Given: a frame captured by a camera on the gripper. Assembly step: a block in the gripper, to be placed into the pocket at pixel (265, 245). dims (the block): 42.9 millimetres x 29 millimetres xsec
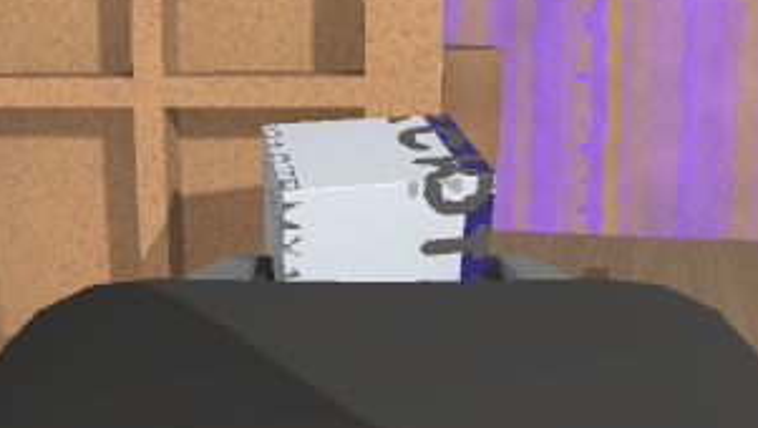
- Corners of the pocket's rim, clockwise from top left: [162, 107], [364, 107], [365, 374], [176, 370]
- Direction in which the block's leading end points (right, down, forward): [-0.23, -0.36, 0.91]
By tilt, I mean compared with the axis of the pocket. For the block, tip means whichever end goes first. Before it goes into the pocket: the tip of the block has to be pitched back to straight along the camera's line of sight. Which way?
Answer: Away from the lens
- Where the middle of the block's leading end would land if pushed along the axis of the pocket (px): [355, 225]
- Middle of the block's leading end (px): [354, 240]
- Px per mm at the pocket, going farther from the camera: 5.4
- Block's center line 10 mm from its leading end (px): [367, 272]
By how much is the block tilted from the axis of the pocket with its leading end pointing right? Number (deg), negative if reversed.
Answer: -17
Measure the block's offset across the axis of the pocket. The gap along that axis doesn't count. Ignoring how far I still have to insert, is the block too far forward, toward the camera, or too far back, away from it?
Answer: It's too far forward.
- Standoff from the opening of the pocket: 10.0 mm
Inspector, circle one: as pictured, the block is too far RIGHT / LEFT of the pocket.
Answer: Right
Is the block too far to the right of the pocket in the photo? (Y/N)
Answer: Y
